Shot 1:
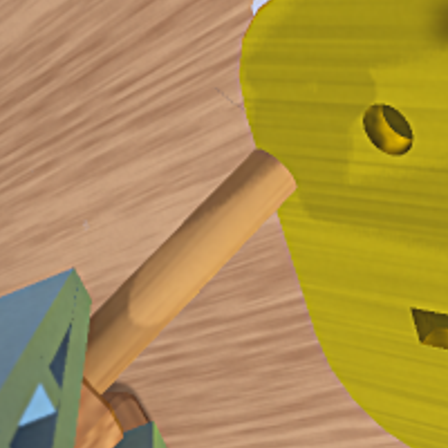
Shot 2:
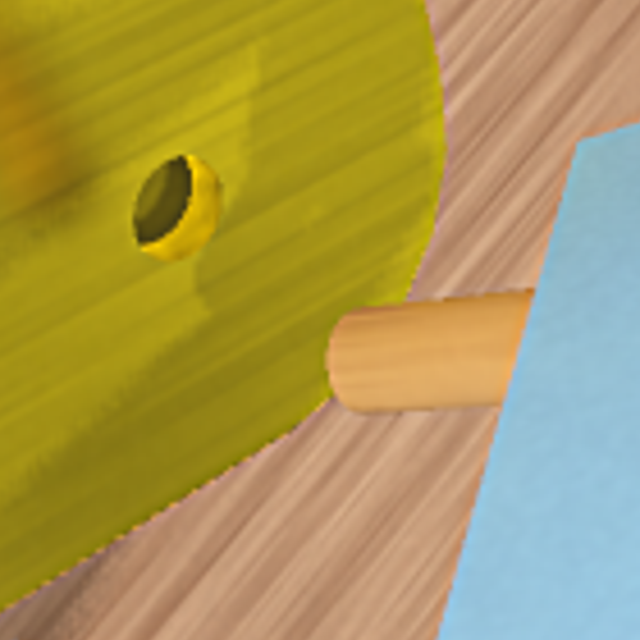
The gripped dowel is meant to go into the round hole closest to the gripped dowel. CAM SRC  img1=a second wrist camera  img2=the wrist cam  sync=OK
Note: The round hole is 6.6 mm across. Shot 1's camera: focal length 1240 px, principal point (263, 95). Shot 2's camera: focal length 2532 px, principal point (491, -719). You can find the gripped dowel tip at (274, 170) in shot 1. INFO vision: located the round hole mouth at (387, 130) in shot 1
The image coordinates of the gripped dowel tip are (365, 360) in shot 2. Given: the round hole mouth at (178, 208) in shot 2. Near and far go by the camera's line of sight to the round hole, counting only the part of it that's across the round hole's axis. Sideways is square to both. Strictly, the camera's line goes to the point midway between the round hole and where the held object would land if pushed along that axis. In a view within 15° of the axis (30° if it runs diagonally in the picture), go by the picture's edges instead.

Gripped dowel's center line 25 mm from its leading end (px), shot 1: (100, 350)
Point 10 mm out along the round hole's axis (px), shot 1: (336, 174)
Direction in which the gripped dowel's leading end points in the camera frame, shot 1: [0.66, -0.65, 0.37]
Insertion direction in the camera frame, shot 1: [0.61, -0.45, 0.65]
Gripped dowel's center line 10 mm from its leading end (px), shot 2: (482, 350)
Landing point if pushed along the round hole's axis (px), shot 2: (205, 274)
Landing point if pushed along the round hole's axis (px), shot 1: (371, 90)
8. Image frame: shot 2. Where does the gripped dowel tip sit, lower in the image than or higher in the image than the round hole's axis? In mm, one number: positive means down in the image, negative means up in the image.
3
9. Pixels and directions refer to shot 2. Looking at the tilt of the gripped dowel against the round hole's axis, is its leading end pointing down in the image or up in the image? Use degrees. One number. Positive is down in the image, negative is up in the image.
20
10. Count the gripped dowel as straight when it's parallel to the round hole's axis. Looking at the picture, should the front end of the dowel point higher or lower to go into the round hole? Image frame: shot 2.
higher
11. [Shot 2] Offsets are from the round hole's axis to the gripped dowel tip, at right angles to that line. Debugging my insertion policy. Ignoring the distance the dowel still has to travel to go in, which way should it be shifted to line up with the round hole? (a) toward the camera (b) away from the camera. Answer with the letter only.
a
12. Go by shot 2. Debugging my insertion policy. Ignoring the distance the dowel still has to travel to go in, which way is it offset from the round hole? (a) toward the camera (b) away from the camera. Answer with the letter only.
b
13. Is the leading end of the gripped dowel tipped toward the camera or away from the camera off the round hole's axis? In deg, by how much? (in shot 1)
Toward, 19°
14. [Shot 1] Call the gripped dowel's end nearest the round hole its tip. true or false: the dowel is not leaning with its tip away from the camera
true
